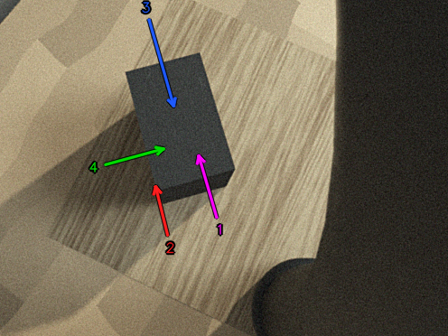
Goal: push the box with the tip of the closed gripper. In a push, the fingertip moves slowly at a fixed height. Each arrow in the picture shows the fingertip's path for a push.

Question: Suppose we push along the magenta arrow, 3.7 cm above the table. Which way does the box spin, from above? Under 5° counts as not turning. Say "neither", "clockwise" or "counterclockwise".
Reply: counterclockwise
